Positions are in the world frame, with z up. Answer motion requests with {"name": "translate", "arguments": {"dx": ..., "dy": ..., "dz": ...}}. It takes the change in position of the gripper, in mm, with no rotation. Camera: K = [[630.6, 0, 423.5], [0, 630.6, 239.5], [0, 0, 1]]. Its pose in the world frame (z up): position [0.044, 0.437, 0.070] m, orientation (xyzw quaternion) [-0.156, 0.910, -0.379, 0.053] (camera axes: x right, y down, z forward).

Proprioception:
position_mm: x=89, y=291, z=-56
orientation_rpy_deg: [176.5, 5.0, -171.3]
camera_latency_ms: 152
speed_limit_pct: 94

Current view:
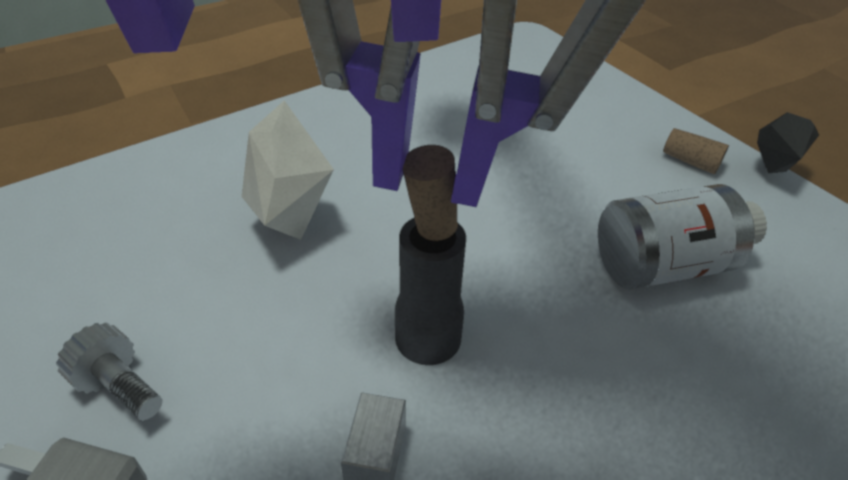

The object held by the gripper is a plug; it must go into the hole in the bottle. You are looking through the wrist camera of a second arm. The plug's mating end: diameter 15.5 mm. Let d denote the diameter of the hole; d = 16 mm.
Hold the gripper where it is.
{"name": "translate", "arguments": {"dx": 0, "dy": 0, "dz": 0}}
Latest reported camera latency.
152 ms
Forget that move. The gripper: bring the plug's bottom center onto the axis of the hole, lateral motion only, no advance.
{"name": "translate", "arguments": {"dx": 1, "dy": 3, "dz": 0}}
